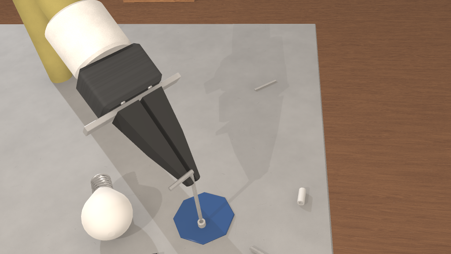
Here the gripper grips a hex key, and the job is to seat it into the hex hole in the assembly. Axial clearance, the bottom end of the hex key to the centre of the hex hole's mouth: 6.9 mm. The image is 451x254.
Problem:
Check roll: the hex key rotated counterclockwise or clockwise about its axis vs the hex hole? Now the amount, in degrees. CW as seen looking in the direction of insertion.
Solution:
Can't tell exactly from this view: probably between 20° clockwise and 47° counterclockwise. I'd look again from closer, or from another side.

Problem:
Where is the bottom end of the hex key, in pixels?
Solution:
(200, 218)

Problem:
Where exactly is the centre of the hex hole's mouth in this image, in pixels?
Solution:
(201, 221)

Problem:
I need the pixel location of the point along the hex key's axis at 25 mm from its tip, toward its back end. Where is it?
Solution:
(197, 205)

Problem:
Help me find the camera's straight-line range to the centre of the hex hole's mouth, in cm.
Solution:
45.5 cm

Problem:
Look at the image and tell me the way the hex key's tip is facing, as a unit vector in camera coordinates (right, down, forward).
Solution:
[0.07, 0.74, 0.66]

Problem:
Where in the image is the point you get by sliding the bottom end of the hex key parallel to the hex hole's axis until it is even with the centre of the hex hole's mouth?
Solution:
(201, 221)

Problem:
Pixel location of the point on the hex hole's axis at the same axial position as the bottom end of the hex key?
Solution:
(200, 218)
